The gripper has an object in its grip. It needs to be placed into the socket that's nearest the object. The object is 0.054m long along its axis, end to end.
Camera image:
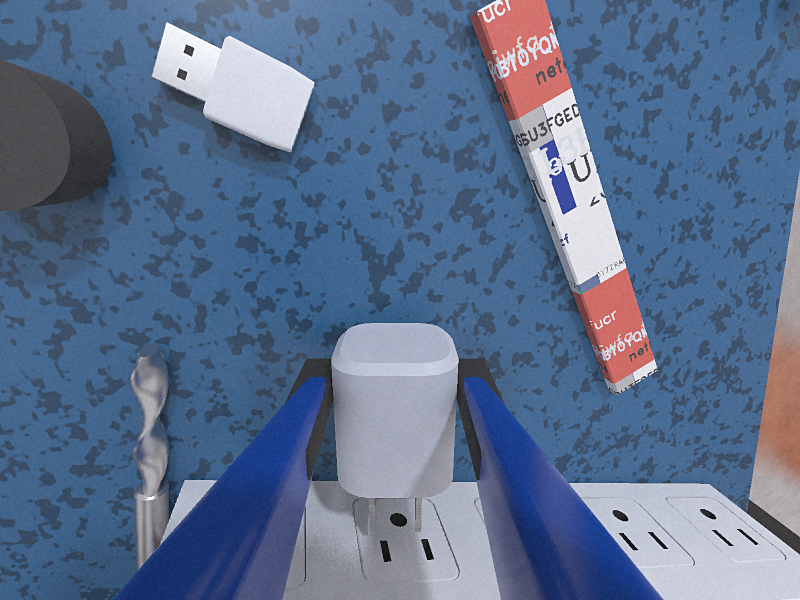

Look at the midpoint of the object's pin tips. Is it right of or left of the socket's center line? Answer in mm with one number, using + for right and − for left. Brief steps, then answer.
Tip at (395, 509), socket at (402, 535)
Gap along the axis ≈ 8.0 mm
Pushed straight in, it lands at (390, 531)
Its miss has a component of 12.6 px left
Scale that way ≈ 3.36 px/mm
Offset = 12.6 / 3.36 = 3.8 mm
=> -3.8
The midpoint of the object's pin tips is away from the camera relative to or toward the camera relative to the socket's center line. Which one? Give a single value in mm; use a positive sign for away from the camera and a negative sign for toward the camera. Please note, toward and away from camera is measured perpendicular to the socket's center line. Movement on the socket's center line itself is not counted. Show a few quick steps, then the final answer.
Tip at (395, 509), socket at (402, 535)
Gap along the axis ≈ 8.0 mm
Pushed straight in, it lands at (390, 531)
Its miss has a component of 0.2 px away from the camera
Scale that way ≈ 2.62 px/mm
Offset = 0.2 / 2.62 = 0.1 mm
=> +0.1
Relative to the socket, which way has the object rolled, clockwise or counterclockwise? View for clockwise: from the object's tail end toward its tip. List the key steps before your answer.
Across its tip, its midline runs from (371, 509) to (419, 509)
Matched to the socket, that would run from (372, 513) to (418, 505)
So it's rolled about 13° clockwise
=> clockwise
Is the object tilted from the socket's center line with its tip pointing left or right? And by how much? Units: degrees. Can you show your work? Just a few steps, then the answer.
Tip at (395, 509)
50 mm back along its center line: (395, 355)
If it were straight, that would be at (431, 355)
The difference has a component of 34.7 px left
At about 3.82 px/mm, that's 34.7 / 3.82 = 9.1 mm
Its tail end leans asin(9.1 / 50) = 10° that way, so its tip points right
=> right, 10 degrees
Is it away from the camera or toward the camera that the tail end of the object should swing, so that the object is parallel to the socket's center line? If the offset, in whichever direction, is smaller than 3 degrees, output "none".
away
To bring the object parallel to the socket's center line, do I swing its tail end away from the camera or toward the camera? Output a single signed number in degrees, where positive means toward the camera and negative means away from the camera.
-5
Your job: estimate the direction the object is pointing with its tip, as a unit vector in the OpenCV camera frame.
[0.00, 0.95, 0.31]
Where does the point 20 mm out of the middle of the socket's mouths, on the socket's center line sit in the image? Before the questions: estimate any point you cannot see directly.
(416, 479)
